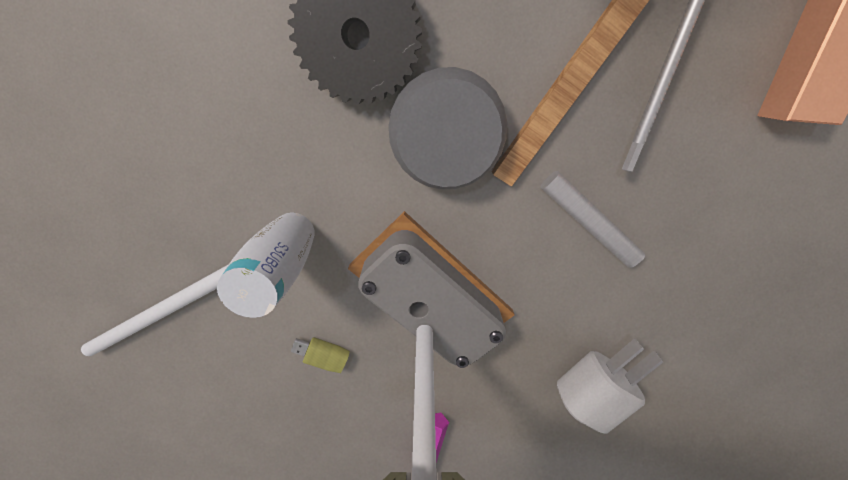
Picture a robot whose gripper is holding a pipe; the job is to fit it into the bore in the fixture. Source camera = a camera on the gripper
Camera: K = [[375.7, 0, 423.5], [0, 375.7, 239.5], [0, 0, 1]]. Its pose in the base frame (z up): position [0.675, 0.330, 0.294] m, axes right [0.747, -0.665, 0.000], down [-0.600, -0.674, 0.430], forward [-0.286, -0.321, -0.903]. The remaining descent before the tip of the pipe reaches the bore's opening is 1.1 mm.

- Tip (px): (424, 331)
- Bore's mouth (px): (418, 310)
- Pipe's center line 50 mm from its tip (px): (424, 446)
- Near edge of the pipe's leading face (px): (424, 324)
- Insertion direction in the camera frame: [0.00, -0.43, 0.90]
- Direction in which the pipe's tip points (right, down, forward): [0.00, -0.45, 0.89]
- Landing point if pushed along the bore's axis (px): (424, 329)
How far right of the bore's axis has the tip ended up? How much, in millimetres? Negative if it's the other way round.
2.4
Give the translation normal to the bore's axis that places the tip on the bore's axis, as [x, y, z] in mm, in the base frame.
[4.6, 8.7, 0.0]
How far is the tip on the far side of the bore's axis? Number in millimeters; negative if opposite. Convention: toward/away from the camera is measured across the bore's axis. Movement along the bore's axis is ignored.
9.6
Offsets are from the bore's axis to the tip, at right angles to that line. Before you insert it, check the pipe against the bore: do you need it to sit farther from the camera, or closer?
Closer
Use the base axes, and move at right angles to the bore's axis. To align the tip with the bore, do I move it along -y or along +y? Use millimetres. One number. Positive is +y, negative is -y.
8.7
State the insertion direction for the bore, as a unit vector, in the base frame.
[0.00, 0.00, -1.00]
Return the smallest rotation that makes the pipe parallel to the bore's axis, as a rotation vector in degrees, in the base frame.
[-1, 1, 0]
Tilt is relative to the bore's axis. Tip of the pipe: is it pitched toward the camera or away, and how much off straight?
Toward, 2°
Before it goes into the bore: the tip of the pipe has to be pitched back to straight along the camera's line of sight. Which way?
Away from the lens
